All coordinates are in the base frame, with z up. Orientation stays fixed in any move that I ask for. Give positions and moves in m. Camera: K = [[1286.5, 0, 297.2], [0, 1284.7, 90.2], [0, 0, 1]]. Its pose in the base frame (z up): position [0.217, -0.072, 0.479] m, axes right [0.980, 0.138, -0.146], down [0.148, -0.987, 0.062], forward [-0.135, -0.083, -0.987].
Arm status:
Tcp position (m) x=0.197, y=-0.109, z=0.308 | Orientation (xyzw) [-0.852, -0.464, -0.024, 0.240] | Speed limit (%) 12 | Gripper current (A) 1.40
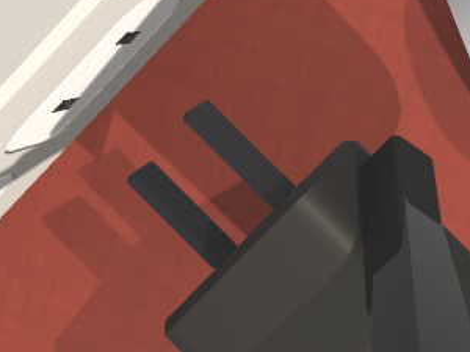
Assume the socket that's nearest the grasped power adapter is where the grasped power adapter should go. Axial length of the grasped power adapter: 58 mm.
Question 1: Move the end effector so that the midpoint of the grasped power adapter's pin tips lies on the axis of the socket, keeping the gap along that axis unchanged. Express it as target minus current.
x=0.000, y=0.000, z=-0.001

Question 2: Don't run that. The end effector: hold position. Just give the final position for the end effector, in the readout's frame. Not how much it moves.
x=0.197, y=-0.109, z=0.308
